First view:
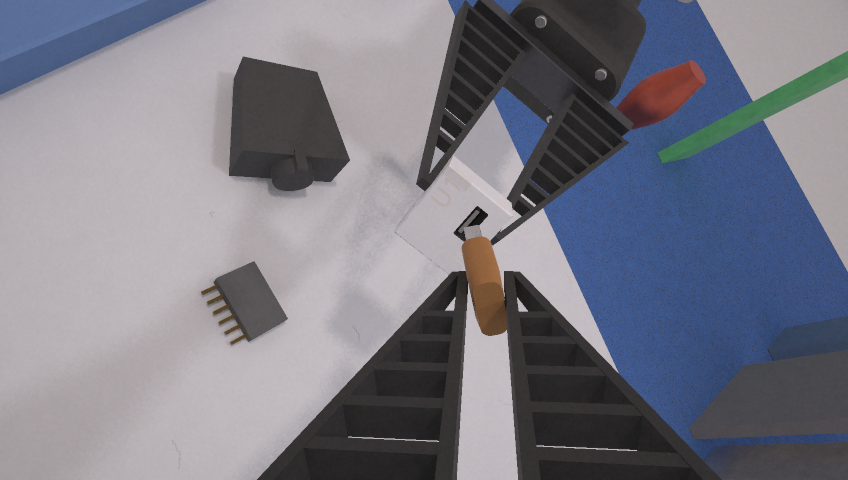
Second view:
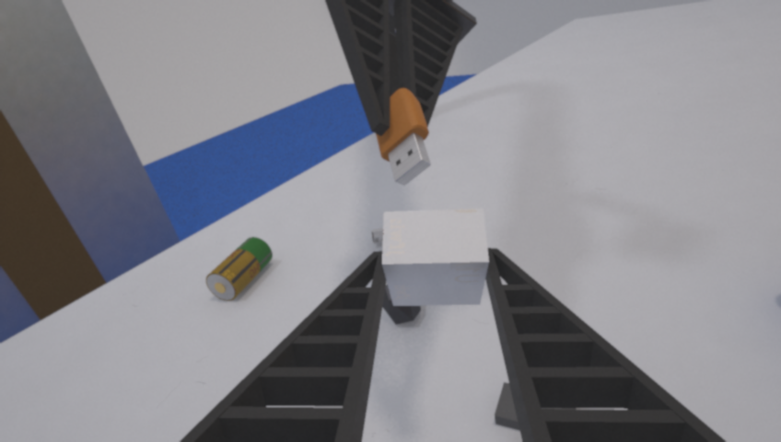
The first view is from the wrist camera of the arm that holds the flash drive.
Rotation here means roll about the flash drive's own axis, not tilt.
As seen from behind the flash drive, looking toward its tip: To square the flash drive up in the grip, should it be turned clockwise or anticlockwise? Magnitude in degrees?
9 degrees clockwise
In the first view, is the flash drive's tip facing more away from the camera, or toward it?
away
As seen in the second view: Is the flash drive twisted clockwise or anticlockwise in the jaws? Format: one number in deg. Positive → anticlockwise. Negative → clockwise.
-9
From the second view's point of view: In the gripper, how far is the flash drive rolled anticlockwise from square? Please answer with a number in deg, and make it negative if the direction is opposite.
-9
